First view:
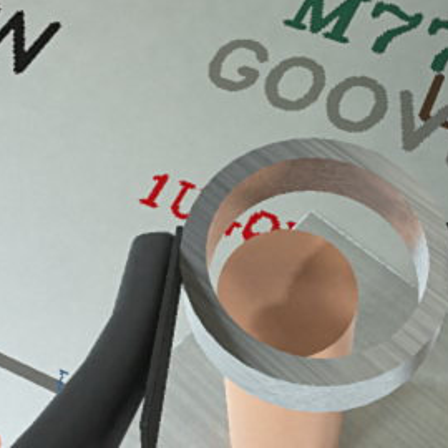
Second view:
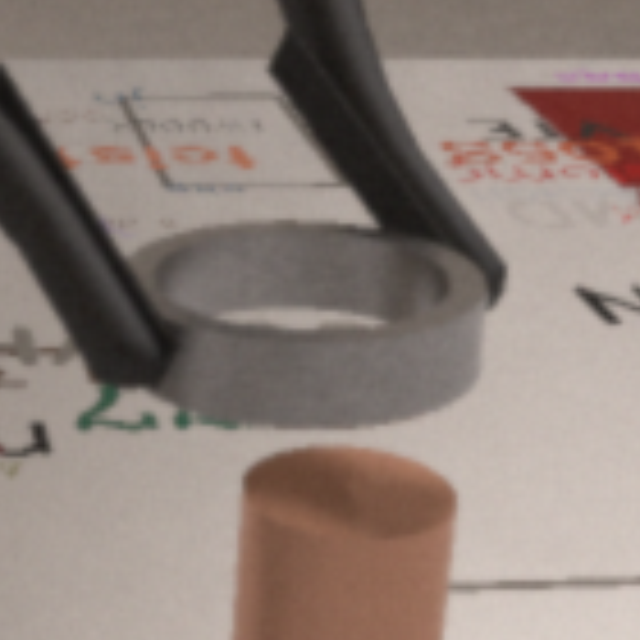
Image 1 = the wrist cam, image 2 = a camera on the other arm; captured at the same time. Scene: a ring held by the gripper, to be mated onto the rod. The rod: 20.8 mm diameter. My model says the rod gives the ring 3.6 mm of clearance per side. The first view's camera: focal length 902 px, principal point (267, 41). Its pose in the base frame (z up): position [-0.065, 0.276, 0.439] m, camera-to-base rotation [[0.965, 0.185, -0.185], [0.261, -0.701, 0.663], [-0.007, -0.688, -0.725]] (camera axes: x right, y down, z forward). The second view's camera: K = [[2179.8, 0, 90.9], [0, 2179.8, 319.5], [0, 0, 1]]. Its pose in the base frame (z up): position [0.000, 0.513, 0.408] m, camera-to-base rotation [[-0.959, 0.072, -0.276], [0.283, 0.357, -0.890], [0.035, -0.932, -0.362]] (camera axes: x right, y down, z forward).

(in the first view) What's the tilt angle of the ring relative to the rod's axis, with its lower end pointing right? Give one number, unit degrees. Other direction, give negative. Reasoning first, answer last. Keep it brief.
Lower end at (313, 280)
10 mm back along its center line: (318, 243)
If it were straight, that would be at (316, 241)
The difference has a component of 2.1 px right
At about 8.05 px/mm, that's 2.1 / 8.05 = 0.3 mm
Its top leans asin(0.3 / 10) = 2° that way, so its lower end points left
Final answer: -2
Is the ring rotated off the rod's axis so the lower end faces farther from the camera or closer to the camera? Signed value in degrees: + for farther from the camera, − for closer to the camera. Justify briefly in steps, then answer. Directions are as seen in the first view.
If it were straight, the ring would be seen about 29° from end-on
It's seen about 27° from end-on
Its top leans 29 - 27 = 2° closer to the camera, so its lower end points farther from the camera
Final answer: 2
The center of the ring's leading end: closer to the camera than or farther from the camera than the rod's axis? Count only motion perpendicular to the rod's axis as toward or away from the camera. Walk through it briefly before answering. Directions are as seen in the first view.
The first view: lower end at (313, 280), rod at (287, 290)
The second view: lower end at (298, 359), rod at (349, 490)
Let g be the gap along the axis, d the offset away from the first view's camera, and s the offset to the right in the first view
s ≈ 3.6 mm
In the first view it looks 1.3 mm out along the axis: 0.47 g + 0.88 d - 0.02 s = 1.3
In the second view it looks 12.0 mm out along the axis: 0.9 g - 0.34 d - 0.25 s = 12.0
Solving: g = 12.4 mm, d = -5.1 mm
Final answer: Closer
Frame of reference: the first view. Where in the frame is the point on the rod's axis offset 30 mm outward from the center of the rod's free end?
(289, 170)
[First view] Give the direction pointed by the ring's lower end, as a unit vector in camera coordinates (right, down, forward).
[-0.02, 0.67, 0.74]
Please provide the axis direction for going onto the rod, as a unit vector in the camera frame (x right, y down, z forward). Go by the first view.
[0.01, 0.69, 0.73]
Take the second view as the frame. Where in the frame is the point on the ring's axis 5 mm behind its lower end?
(300, 310)
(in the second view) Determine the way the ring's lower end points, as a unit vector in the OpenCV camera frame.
[0.00, 0.94, 0.35]
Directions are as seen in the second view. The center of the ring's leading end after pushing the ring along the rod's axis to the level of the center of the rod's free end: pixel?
(289, 476)
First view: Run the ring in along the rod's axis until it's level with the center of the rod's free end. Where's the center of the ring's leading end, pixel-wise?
(311, 323)
